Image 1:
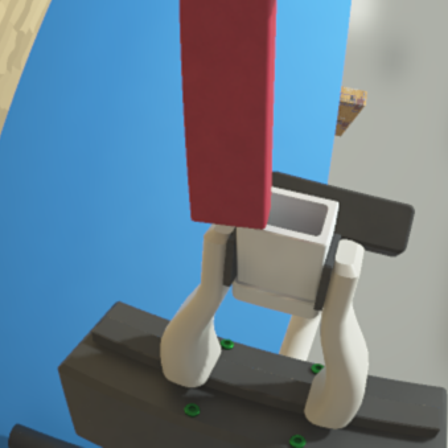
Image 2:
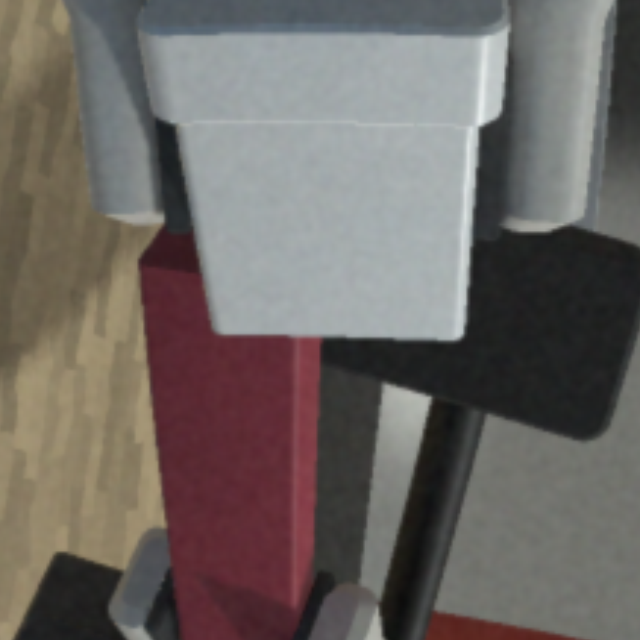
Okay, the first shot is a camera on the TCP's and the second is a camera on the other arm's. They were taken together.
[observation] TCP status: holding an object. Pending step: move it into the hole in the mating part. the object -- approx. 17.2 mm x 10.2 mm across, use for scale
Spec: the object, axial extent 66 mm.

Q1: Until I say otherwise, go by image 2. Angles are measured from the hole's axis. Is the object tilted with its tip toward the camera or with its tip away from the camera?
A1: It's tilted 9° with its tip away from the camera.
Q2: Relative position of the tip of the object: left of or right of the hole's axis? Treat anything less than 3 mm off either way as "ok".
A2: Left
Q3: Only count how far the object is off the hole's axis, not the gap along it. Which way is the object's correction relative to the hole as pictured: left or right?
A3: Right
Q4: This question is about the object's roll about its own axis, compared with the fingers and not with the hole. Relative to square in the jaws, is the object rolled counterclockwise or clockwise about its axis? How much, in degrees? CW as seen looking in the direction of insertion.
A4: Clockwise, 7 degrees
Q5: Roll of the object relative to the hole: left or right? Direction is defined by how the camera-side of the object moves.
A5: Left
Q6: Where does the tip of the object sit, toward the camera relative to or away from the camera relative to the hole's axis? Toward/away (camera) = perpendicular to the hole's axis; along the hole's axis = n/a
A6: Away
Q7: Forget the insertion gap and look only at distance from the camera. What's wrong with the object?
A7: Too far from the camera.
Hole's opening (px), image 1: (288, 212)
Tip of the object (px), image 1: (231, 212)
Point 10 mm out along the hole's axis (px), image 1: (291, 182)
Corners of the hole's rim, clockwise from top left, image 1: (260, 189), (329, 205), (320, 237), (246, 219)
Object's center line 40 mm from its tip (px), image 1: (229, 43)
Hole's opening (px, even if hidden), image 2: (342, 278)
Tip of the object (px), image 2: (232, 249)
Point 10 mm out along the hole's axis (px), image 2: (346, 351)
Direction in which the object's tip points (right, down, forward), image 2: [0.10, -0.69, -0.72]
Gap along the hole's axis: 3.6 mm
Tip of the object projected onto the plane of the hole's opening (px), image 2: (228, 222)
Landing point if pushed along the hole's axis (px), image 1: (231, 222)
